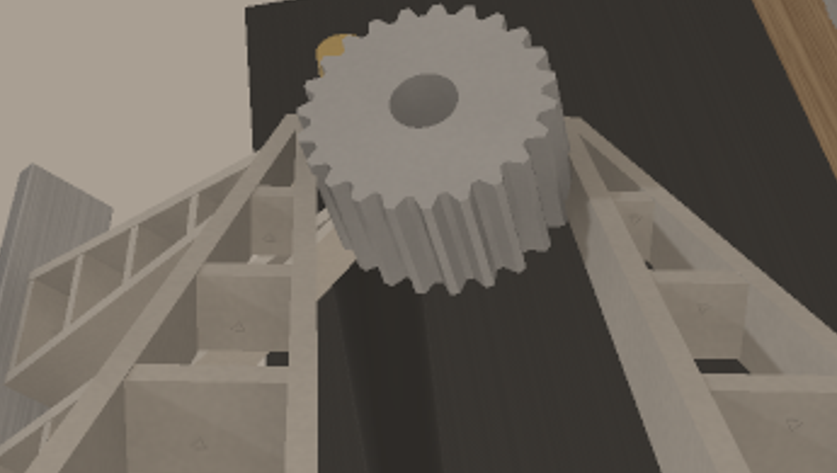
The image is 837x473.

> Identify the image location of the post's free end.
(342, 51)
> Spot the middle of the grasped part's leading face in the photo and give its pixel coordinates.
(450, 187)
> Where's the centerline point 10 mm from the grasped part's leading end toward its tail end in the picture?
(434, 136)
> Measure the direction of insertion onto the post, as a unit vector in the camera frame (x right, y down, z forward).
[0.14, 0.78, 0.62]
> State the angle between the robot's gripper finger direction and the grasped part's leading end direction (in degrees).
64
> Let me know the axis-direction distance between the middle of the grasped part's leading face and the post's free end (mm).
2.5
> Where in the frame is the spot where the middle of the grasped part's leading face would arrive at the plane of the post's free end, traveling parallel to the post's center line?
(452, 201)
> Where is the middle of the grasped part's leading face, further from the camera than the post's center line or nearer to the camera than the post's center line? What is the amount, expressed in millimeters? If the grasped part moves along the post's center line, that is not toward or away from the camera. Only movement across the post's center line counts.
30.3 mm nearer
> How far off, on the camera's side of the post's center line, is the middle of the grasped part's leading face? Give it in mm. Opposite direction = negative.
+30.3
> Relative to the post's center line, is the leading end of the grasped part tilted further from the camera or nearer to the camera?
further
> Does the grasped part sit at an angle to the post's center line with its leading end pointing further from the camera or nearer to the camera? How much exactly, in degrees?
5 degrees further
